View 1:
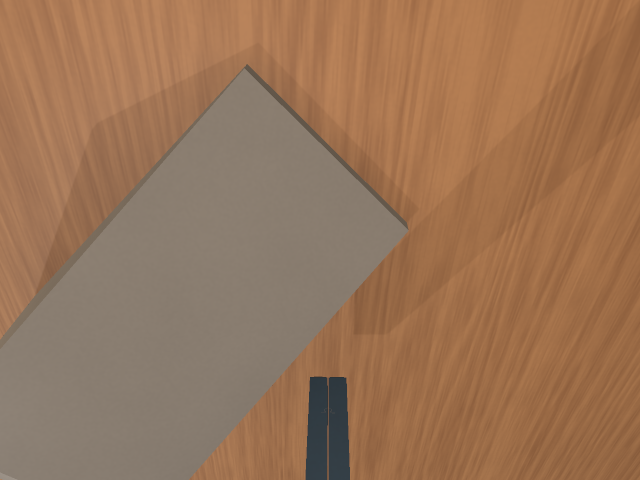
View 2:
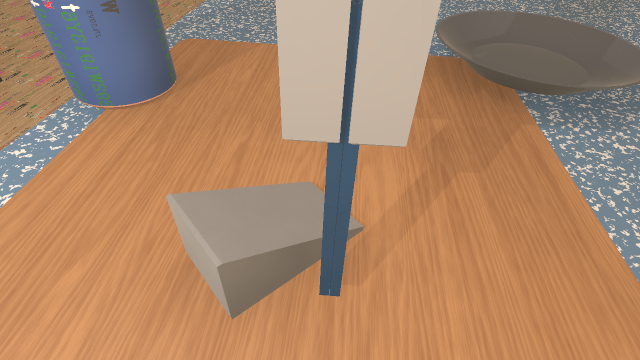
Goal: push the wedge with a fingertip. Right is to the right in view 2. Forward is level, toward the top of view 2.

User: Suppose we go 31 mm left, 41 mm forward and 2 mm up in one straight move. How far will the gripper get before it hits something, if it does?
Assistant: About 10 mm
